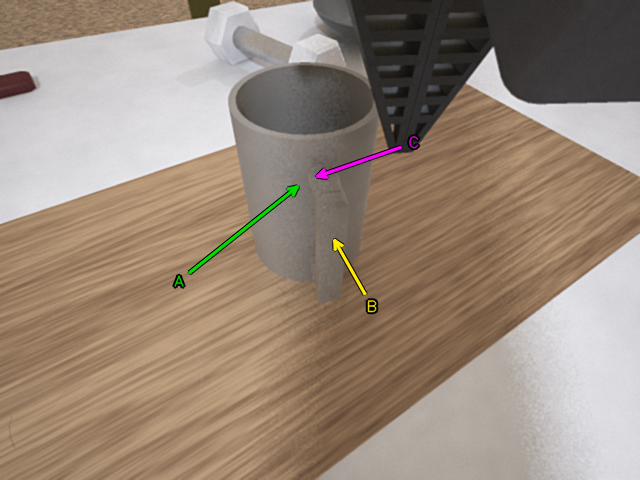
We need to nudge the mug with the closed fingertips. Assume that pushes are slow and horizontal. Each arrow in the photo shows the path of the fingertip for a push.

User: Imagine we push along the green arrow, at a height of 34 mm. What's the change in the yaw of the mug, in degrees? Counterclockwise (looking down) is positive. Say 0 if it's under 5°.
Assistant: -41
